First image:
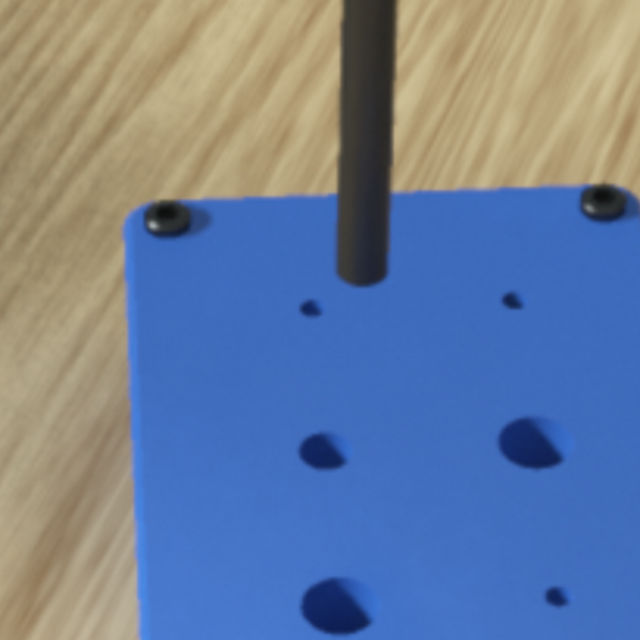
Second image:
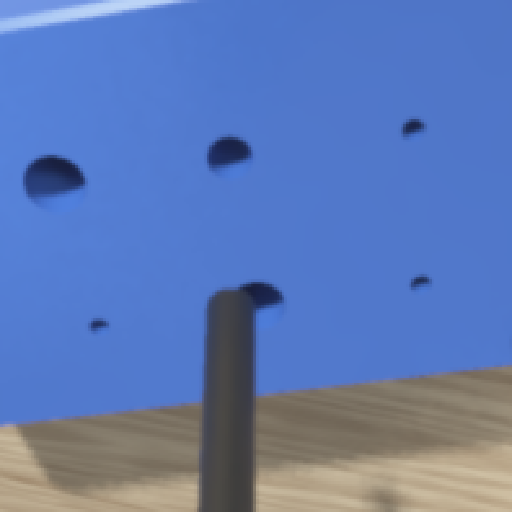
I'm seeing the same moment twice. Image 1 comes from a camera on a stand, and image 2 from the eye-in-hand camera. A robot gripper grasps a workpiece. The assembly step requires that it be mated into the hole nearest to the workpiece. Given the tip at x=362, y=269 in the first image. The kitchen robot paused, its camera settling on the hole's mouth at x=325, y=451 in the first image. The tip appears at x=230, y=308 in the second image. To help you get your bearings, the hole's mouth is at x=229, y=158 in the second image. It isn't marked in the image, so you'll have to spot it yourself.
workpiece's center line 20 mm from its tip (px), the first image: x=366, y=131
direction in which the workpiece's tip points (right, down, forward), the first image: [-0.03, 0.73, 0.69]
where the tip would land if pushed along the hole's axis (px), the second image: x=234, y=183

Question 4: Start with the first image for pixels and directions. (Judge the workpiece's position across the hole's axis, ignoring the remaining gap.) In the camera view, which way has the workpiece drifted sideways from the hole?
To the right

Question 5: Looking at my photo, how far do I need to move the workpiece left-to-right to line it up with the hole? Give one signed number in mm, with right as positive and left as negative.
-3.9 mm
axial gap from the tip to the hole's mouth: 28.6 mm

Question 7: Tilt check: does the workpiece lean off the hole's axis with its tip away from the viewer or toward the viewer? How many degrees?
0 degrees
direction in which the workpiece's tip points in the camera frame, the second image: [0.03, -0.75, 0.66]

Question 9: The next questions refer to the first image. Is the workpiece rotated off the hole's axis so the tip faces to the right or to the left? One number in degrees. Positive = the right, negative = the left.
-1

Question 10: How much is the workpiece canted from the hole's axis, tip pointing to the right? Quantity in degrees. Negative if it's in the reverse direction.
-1
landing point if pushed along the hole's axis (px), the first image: x=358, y=450
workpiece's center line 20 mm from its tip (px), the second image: x=228, y=419
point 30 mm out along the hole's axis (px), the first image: x=327, y=260

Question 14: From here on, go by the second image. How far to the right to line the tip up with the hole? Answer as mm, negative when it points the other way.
-0.7

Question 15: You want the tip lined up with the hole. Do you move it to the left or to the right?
left
